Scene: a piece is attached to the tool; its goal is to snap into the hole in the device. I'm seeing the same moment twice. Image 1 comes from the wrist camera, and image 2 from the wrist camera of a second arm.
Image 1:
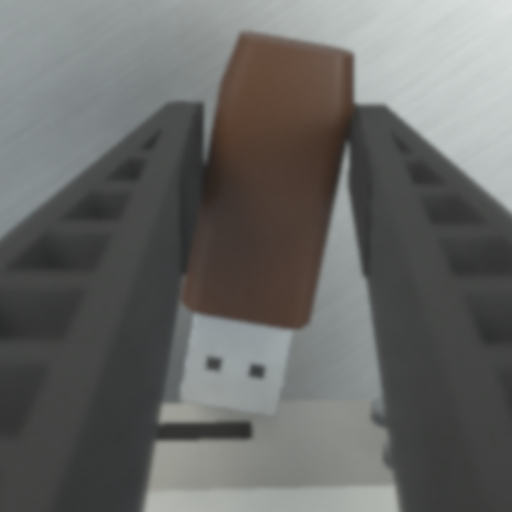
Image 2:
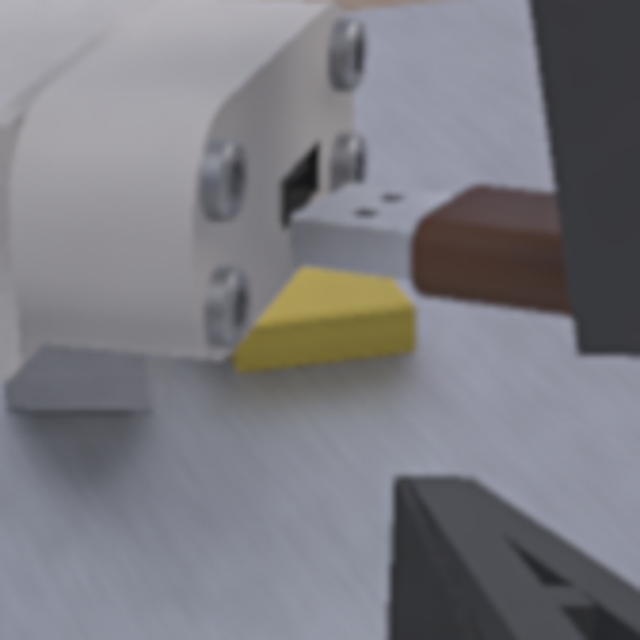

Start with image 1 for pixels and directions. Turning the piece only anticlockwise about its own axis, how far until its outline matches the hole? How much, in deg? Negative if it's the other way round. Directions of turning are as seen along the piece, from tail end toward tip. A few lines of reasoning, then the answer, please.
Across its tip, its midline runs from (179, 393) to (275, 410)
Matched to the hole, that would run from (179, 395) to (275, 409)
So it's rolled about 3° clockwise
=> 3
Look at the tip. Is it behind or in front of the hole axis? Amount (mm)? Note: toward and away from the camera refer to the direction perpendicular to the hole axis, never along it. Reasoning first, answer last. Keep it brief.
Image 1: tip at (227, 402), hole at (201, 431)
Image 2: tip at (319, 223), hole at (300, 185)
Let g be the gap along the axis, d the offset away from image 1's camera, and s the offset to the right in image 1
s ≈ 3.3 mm
In image 1 it looks 3.4 mm out along the axis: 0.89 g + 0.45 d - 0.01 s = 3.4
In image 2 it looks 3.2 mm across the axis (down is positive): 0.94 d + 0.33 s = 3.2
Solving: g = 2.7 mm, d = 2.2 mm
=> Behind, 2.2 mm
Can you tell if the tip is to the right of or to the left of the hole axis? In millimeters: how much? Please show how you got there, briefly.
Tip at (227, 402), hole at (201, 431)
Gap along the axis ≈ 2.7 mm
Pushed straight in, it lands at (227, 422)
Its miss has a component of 26.6 px to the right
Scale that way ≈ 8.17 px/mm
Offset = 26.6 / 8.17 = 3.3 mm
=> Right, 3.3 mm
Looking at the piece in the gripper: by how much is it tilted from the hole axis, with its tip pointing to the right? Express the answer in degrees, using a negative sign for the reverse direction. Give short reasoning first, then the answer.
Tip at (227, 402)
30 mm back along its center line: (272, 171)
If it were straight, that would be at (228, 166)
The difference has a component of 44.4 px to the right
At about 8.47 px/mm, that's 44.4 / 8.47 = 5.2 mm
Its tail end leans asin(5.2 / 30) = 10° that way, so its tip points to the left
=> -10
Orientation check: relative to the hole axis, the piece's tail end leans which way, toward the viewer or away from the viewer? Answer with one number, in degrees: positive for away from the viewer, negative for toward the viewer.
-1
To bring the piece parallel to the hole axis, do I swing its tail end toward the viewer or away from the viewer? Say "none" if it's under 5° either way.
none
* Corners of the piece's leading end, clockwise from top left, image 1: (181, 385), (275, 402), (275, 418), (178, 402)
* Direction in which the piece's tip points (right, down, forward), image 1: [-0.19, 0.96, 0.20]
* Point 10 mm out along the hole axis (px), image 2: (409, 193)
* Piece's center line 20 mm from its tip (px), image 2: (531, 249)
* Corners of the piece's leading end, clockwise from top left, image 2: (288, 215), (349, 181), (349, 230), (289, 265)
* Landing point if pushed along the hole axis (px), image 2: (290, 221)
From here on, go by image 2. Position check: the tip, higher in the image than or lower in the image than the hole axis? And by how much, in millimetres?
Lower, 3.2 mm
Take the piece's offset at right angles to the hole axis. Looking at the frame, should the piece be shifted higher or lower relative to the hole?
Higher
